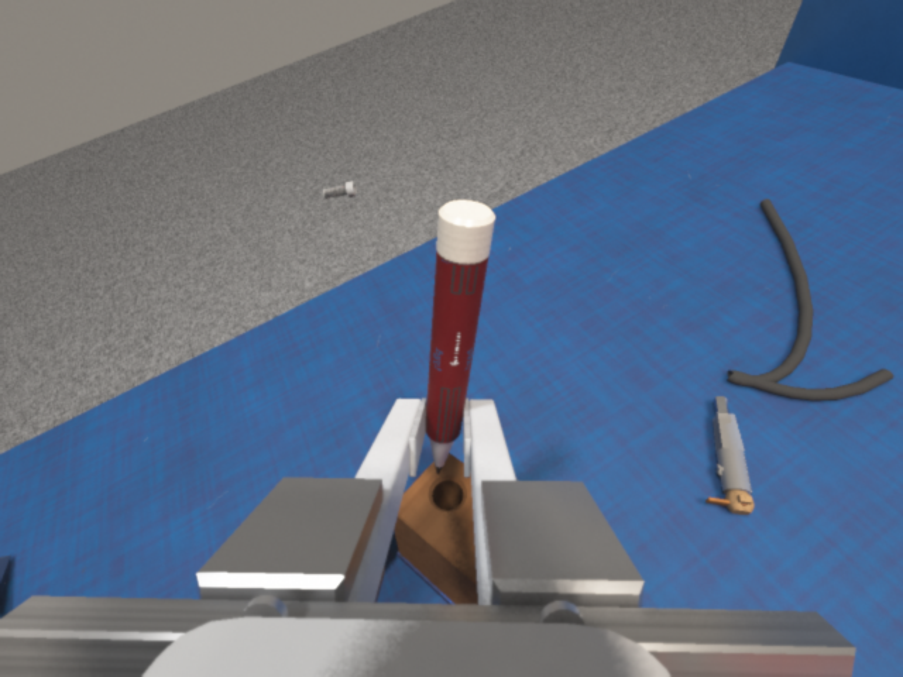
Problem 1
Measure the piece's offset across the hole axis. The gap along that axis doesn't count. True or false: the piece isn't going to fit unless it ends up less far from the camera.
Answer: True
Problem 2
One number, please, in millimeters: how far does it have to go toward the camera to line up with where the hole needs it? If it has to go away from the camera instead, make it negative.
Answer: +2.5 mm
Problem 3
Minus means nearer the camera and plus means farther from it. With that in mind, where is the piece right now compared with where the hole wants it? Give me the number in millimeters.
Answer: +2.5 mm
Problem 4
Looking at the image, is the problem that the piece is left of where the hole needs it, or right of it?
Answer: It's left of it.
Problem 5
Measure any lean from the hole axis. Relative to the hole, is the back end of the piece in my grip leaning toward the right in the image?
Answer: Yes
